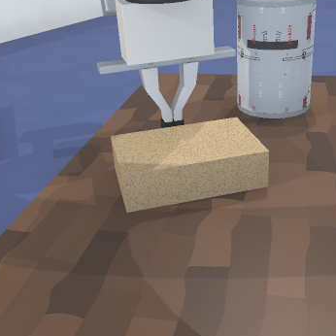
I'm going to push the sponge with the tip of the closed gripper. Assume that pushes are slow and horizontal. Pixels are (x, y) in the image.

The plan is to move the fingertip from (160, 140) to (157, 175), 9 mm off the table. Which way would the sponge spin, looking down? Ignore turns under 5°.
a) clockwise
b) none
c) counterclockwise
c
